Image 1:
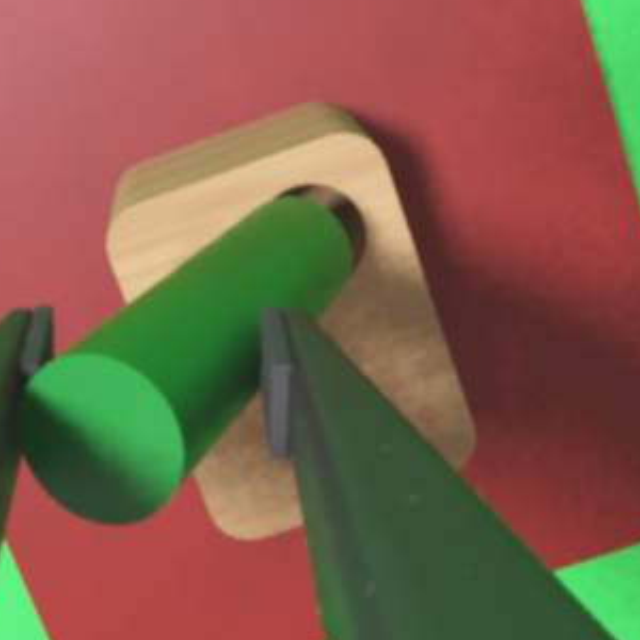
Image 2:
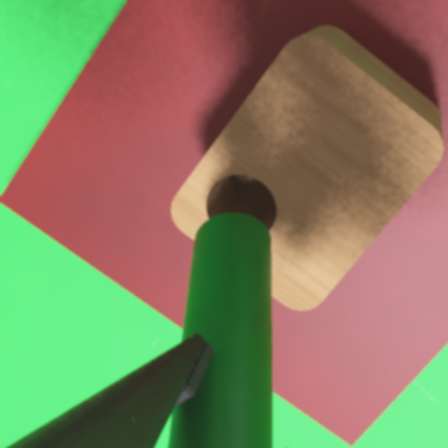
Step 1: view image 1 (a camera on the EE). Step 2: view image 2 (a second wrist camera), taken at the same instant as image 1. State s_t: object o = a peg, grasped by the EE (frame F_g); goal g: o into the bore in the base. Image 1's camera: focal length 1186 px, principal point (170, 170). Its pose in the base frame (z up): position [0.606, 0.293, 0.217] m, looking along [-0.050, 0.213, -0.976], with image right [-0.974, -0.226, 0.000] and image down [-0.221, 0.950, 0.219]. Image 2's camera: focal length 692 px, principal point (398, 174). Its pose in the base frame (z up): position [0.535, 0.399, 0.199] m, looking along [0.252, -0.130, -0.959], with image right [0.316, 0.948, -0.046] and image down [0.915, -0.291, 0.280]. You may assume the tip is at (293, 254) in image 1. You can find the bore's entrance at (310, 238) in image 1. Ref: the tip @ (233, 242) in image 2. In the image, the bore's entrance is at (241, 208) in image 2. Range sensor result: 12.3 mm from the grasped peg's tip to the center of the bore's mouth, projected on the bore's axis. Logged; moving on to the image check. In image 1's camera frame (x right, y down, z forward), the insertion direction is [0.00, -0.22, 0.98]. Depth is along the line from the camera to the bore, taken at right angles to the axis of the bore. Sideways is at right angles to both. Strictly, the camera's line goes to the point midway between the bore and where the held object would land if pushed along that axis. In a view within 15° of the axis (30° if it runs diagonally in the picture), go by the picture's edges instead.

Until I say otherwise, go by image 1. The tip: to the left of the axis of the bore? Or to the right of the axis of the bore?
Left

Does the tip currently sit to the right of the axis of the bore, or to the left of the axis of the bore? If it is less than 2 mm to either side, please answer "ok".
Left

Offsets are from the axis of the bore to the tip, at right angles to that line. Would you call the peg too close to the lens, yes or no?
Yes

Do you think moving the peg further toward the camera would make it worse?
Yes

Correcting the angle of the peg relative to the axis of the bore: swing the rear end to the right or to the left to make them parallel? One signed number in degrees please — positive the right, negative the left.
+20

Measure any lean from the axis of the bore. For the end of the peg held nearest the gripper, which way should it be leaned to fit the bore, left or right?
right
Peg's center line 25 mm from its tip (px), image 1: (237, 307)
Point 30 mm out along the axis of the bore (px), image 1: (336, 301)
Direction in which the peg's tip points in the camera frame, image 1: [0.37, -0.20, 0.90]
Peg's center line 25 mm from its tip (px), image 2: (228, 322)
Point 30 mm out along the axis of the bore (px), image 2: (202, 256)
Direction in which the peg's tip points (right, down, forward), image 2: [-0.15, -0.57, 0.81]
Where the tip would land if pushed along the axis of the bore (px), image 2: (246, 223)
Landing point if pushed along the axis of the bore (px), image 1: (285, 232)

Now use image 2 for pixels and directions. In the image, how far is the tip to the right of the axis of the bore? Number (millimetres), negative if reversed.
+1

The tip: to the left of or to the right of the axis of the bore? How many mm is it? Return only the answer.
1 mm right
